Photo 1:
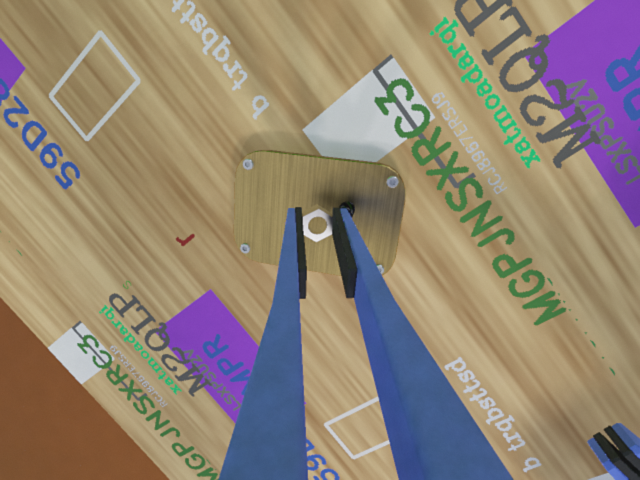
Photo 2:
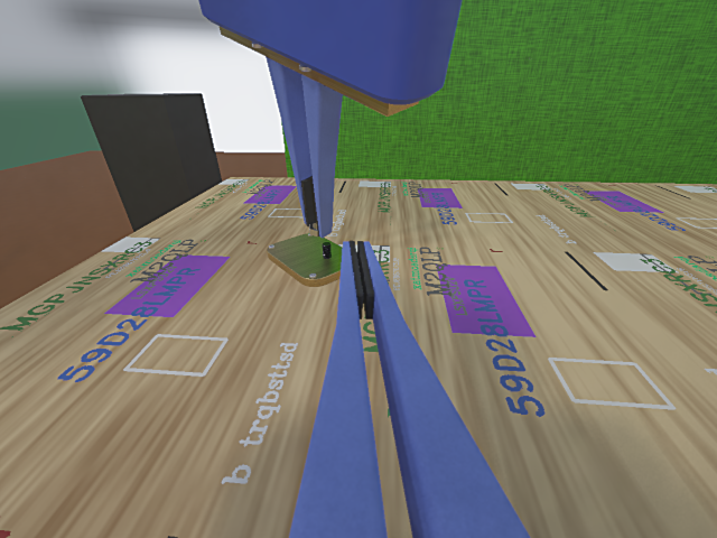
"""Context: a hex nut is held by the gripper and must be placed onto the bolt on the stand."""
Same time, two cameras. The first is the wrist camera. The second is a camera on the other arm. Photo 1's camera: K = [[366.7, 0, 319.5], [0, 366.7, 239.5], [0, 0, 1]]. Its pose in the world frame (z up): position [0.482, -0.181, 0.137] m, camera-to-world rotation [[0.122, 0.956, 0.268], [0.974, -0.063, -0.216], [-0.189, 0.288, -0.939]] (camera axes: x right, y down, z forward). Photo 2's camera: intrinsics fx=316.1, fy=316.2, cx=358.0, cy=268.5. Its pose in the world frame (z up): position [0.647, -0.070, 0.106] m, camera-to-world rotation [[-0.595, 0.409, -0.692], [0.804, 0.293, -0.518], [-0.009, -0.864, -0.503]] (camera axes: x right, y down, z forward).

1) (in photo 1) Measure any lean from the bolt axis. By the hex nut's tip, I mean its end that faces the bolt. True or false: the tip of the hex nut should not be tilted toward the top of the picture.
True

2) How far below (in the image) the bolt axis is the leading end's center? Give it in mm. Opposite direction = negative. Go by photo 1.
1

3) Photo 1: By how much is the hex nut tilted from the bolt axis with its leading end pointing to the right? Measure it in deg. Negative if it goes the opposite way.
-18
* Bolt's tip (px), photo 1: x=343, y=215
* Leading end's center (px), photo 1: x=315, y=220
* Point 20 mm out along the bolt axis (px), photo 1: x=334, y=230
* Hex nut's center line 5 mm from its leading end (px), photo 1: x=317, y=225
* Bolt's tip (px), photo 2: x=326, y=243
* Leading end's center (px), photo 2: x=316, y=231
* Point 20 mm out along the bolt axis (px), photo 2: x=324, y=214
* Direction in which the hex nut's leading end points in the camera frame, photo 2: [-0.14, 0.66, 0.74]
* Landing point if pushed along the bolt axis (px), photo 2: x=317, y=240
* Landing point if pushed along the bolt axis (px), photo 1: x=319, y=215

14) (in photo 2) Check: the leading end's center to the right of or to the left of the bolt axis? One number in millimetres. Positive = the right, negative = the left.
-6

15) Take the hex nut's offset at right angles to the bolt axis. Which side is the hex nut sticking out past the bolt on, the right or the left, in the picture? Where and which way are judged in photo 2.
left
